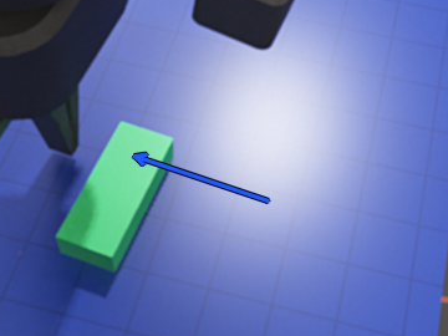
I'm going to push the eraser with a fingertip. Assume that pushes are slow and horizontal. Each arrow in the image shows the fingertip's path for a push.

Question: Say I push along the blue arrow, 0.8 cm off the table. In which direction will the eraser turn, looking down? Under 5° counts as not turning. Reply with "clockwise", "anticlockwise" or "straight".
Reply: anticlockwise

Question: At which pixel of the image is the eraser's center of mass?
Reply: (118, 194)

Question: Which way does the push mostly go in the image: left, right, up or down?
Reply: left

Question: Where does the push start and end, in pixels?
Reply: From (267, 200) to (135, 156)
